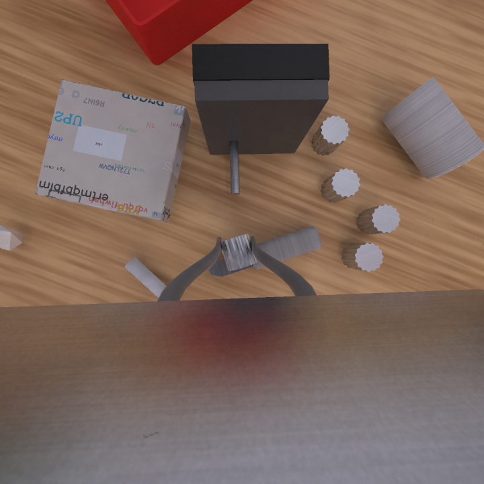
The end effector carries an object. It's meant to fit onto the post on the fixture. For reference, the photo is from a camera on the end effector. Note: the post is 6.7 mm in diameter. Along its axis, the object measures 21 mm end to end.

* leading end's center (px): [233, 238]
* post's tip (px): [235, 194]
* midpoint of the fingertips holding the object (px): [236, 239]
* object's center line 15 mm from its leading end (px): [240, 257]
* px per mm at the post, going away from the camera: 0.3
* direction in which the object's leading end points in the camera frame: [-0.30, -0.95, 0.01]
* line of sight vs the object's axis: 88°
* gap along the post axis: 32.2 mm
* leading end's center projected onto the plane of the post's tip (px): [232, 193]
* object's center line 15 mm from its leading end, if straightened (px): [234, 258]
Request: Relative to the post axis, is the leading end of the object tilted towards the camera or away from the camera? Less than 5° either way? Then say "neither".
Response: neither
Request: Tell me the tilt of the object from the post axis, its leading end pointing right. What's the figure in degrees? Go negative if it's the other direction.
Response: -16
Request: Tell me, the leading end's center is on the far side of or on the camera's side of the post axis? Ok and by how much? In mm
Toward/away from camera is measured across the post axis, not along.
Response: Hard to tell from this view: probably between 11.0 mm to the camera's side and 3.0 mm to the far side. I'd look again from closer, or from another side.
